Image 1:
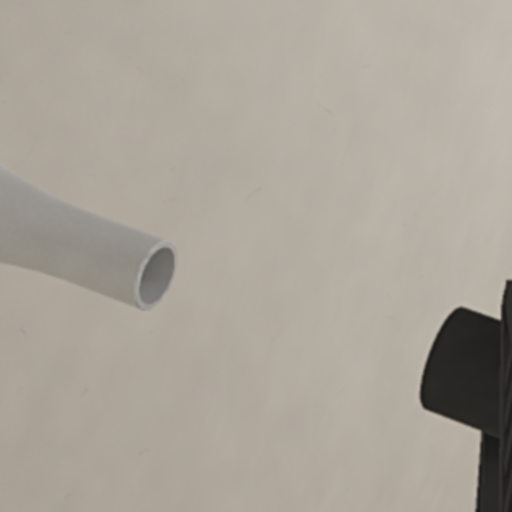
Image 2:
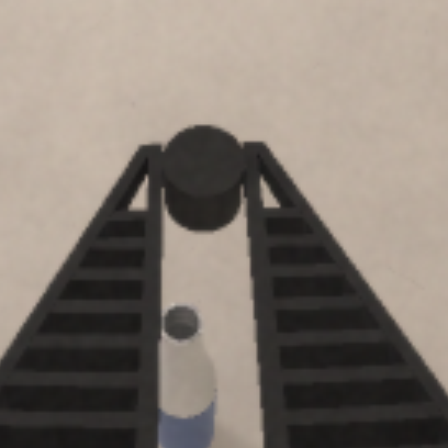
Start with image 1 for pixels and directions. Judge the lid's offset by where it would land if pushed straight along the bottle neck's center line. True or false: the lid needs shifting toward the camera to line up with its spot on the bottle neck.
True
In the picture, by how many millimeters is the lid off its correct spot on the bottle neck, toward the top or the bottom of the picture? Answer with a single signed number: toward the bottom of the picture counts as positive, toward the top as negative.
-3.2 mm
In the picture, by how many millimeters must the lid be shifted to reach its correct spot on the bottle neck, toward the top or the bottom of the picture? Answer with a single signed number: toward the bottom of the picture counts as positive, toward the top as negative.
+3.2 mm
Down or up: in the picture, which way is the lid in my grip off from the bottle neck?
up
